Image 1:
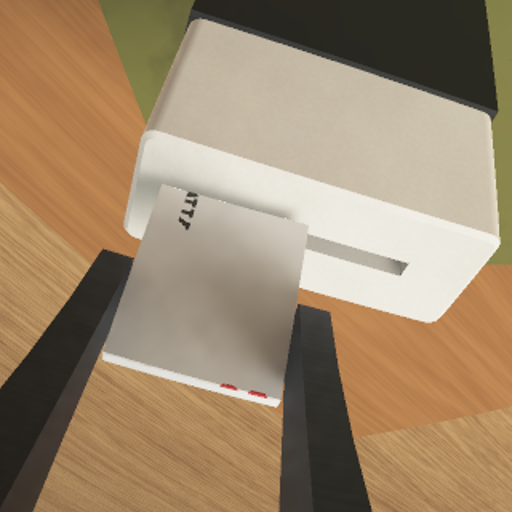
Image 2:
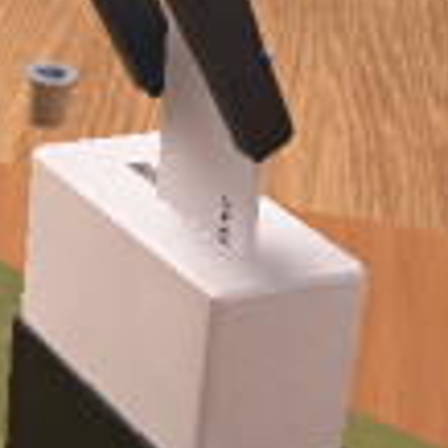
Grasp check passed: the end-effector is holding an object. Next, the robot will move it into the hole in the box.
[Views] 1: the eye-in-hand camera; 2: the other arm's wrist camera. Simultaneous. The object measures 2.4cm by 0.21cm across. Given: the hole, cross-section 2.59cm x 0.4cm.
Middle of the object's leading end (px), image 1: [234, 208]
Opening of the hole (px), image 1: [334, 249]
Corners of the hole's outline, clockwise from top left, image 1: [263, 220], [409, 263], [400, 276], [257, 234]
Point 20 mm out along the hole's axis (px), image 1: [320, 350]
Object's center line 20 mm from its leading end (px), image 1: [208, 309]
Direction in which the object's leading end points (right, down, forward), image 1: [0.13, -0.64, 0.76]
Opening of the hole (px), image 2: [174, 191]
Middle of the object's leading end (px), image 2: [203, 225]
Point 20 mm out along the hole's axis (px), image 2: [186, 75]
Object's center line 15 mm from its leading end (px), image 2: [211, 134]
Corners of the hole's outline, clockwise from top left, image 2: [124, 164], [145, 161], [227, 221], [205, 224]
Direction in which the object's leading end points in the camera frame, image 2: [-0.09, 0.91, 0.40]
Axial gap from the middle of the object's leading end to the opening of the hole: 2.7 mm
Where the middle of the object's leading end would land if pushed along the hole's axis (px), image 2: [202, 241]
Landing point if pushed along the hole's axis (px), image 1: [237, 195]

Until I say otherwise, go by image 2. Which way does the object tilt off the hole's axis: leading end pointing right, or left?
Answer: Right

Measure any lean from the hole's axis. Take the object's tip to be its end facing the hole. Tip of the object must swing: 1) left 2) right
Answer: 1

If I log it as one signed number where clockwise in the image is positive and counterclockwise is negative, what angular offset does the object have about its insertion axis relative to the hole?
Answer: -2°

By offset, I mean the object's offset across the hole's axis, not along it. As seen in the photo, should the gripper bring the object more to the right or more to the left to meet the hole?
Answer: It should bring it more to the left.

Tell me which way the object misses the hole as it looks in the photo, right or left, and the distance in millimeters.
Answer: Right, 5.1 millimeters

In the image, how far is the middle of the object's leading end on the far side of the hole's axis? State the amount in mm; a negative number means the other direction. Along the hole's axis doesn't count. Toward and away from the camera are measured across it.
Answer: -18.7

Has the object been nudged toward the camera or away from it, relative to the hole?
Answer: Toward it

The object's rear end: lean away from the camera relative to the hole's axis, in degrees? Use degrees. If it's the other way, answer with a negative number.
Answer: -1

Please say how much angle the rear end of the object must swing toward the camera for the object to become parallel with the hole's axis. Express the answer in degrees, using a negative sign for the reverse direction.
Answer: -1
